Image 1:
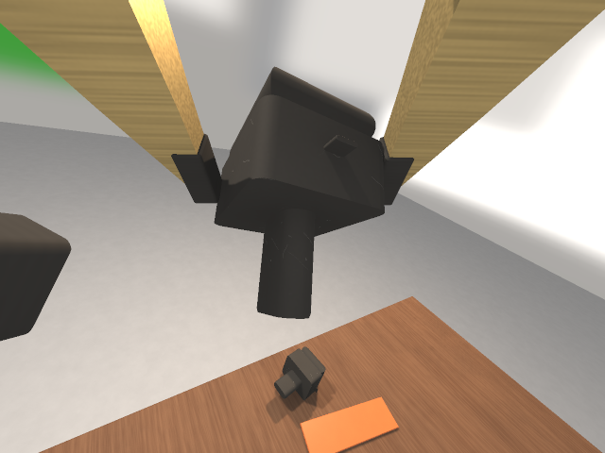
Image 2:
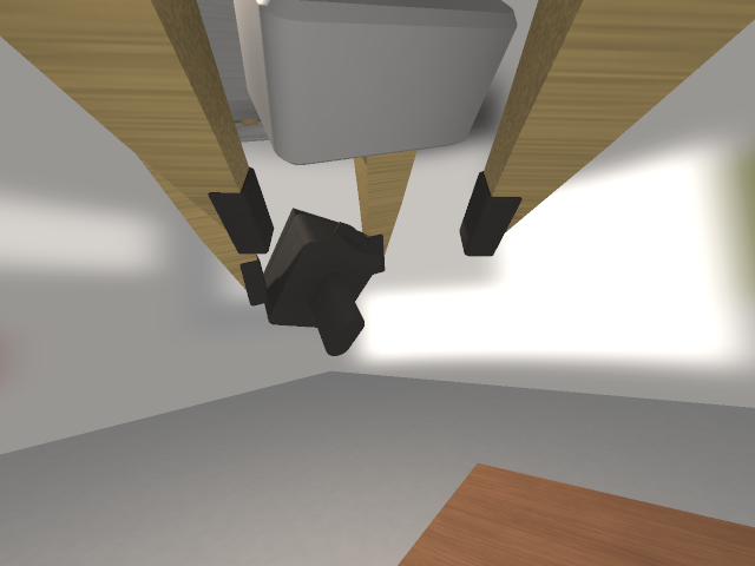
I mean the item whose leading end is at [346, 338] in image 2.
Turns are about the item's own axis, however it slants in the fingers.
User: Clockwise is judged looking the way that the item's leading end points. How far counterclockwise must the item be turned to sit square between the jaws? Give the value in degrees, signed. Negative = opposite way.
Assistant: -27.2
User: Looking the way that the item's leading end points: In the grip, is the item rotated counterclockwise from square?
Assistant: yes
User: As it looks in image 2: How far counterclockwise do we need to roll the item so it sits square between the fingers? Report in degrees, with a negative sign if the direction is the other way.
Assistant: 27.2
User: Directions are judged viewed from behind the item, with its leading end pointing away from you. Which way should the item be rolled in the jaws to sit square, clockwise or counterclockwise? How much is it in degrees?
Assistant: clockwise, 27.2°
